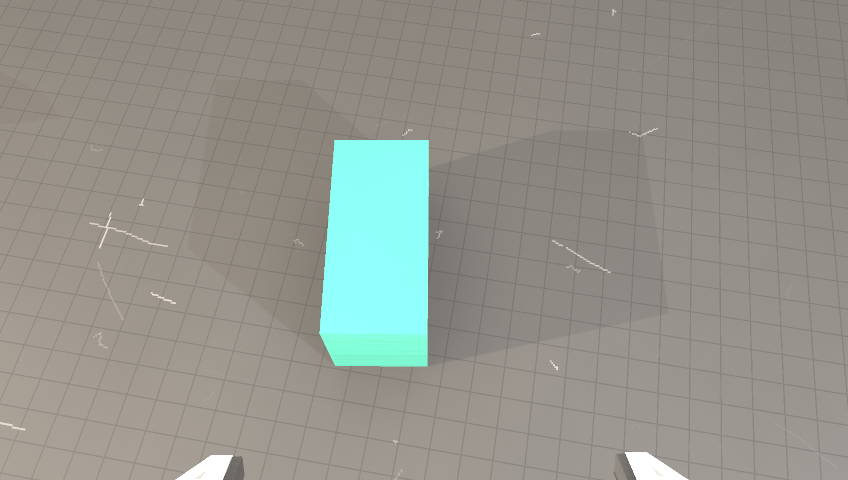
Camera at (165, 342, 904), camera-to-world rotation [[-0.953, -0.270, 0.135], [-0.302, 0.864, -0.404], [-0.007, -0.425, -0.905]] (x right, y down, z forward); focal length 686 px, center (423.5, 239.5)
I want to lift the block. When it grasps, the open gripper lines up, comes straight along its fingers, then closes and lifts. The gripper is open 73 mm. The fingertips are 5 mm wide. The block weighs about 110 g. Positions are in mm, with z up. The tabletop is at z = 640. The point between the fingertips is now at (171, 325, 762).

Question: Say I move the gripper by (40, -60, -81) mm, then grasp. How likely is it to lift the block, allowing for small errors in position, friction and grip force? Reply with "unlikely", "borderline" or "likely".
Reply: borderline

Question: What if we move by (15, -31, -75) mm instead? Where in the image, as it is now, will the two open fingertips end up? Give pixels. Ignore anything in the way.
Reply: (299, 384) and (529, 383)
